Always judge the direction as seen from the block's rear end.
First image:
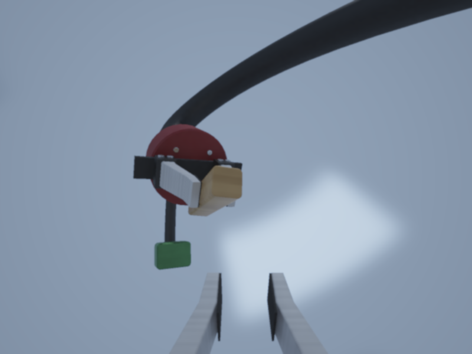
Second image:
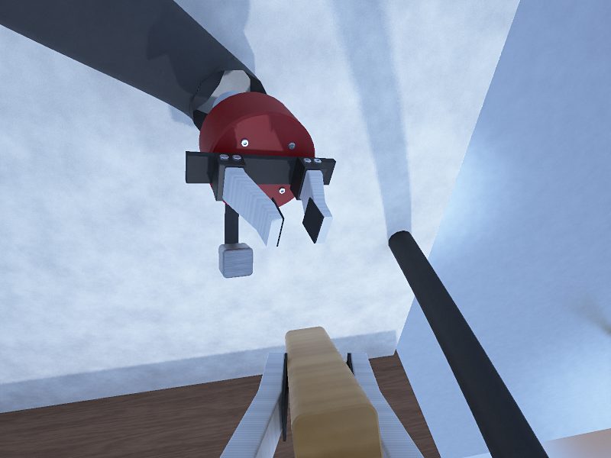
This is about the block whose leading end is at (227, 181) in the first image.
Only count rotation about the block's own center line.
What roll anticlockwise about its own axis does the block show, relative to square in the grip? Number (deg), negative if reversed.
7
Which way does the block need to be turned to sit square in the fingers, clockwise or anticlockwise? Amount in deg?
7 degrees clockwise
